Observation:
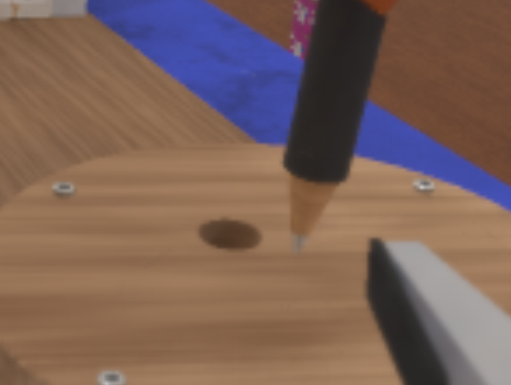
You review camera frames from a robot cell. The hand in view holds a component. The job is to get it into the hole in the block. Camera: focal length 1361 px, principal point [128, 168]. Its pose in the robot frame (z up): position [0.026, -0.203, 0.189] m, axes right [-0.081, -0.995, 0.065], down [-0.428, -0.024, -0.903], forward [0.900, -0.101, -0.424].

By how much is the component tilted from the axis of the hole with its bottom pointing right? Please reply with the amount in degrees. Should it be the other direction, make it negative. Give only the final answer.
-5
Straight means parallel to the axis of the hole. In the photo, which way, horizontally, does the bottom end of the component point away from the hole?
Left
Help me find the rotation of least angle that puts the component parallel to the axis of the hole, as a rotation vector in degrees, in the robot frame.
[-4, 2, 0]
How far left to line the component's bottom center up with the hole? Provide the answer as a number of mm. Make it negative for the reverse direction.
+13.3
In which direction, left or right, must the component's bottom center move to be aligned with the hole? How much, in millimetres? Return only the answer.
Left, 13.3 mm
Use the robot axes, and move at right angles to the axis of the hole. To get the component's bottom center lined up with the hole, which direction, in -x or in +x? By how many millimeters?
+x, 11.6 mm
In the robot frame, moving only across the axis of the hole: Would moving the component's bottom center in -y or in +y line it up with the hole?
+y
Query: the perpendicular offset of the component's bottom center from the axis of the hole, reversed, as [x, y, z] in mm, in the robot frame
[11.6, 10.9, 0.0]
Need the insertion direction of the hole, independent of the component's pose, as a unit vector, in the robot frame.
[0.00, 0.00, -1.00]
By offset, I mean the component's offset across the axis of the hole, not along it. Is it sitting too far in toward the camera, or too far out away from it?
Too far in toward the camera
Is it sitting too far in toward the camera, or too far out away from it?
Too far in toward the camera
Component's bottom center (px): [296, 252]
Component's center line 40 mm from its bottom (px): [340, 62]
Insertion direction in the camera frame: [-0.07, 0.90, 0.42]
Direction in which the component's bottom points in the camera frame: [-0.14, 0.88, 0.44]
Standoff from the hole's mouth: 2.6 mm
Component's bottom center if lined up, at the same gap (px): [231, 223]
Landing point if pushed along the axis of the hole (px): [294, 263]
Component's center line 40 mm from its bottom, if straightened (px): [321, 58]
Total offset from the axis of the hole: 16.0 mm
